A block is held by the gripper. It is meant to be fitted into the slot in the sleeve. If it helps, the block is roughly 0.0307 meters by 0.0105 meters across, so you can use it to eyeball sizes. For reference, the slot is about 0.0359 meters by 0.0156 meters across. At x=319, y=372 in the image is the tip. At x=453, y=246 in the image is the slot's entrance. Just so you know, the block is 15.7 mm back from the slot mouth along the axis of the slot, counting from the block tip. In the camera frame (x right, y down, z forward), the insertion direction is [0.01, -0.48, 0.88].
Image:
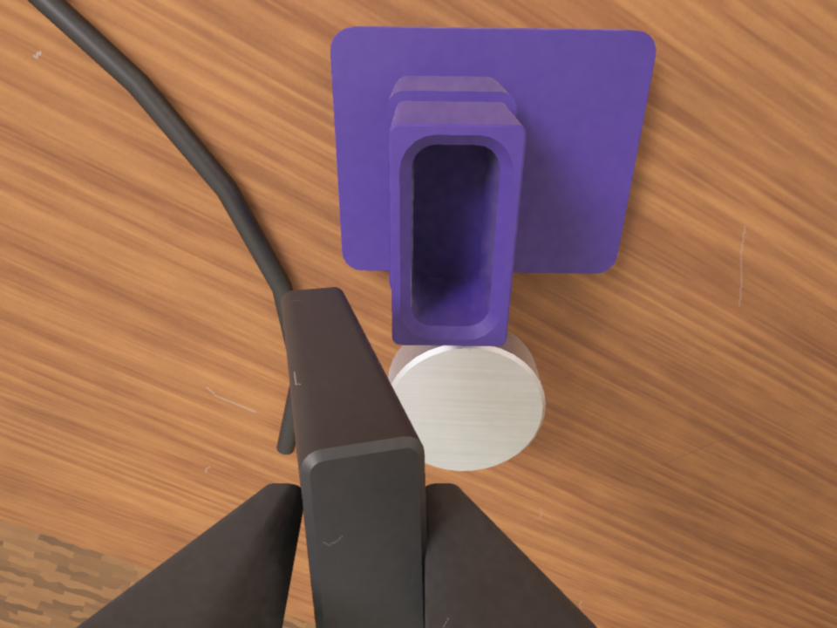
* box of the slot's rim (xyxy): [410, 146, 503, 331]
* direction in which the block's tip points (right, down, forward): [-0.26, -0.29, 0.92]
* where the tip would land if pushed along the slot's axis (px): x=332, y=327
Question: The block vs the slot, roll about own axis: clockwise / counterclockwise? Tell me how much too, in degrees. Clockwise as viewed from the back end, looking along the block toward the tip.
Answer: counterclockwise, 1 degree
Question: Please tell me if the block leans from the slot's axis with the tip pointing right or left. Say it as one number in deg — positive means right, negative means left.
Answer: -14
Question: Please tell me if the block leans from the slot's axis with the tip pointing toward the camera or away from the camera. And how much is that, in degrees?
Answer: away, 13 degrees
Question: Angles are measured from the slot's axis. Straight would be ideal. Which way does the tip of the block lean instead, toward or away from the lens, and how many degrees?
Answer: Away from the lens, 13°
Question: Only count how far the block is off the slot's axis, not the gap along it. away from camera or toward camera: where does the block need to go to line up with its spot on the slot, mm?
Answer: toward camera, 20.5 mm
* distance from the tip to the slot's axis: 29.3 mm
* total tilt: 19 degrees
